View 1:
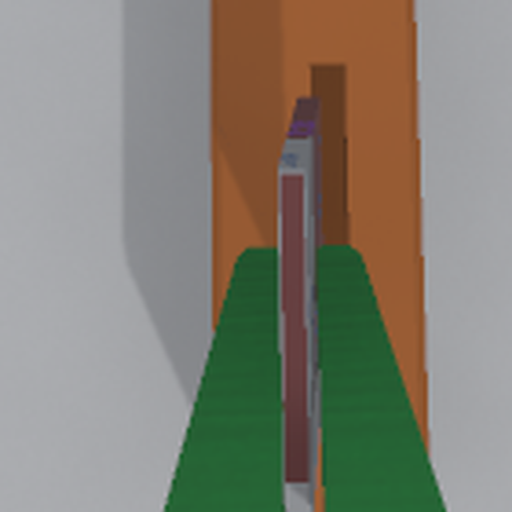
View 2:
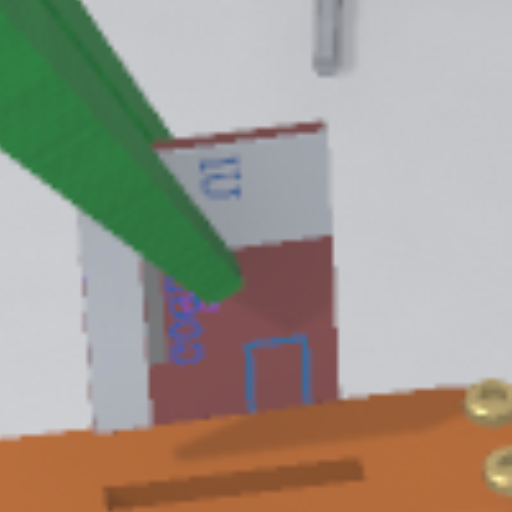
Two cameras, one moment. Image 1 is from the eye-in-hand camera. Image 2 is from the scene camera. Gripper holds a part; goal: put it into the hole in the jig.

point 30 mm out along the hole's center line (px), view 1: (333, 275)
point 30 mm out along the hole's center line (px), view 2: (229, 239)
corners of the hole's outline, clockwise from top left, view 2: (102, 487), (359, 457), (365, 480), (107, 511)
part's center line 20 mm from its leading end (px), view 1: (302, 292)

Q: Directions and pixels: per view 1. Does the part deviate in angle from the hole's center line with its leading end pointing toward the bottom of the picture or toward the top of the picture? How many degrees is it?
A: 1° up
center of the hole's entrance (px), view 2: (234, 484)
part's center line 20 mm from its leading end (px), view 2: (206, 244)
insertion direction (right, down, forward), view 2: [-0.02, 0.86, 0.50]

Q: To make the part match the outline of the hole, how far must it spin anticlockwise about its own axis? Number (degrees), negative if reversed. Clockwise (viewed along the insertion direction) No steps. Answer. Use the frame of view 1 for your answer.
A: 0
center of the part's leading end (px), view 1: (311, 228)
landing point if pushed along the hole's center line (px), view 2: (217, 473)
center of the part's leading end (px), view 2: (216, 412)
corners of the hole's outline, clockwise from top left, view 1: (309, 64), (344, 63), (351, 330), (315, 330)

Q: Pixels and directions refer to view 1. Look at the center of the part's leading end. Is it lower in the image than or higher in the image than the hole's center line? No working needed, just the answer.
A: lower
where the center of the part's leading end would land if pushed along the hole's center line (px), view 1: (311, 210)
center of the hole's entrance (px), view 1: (330, 195)
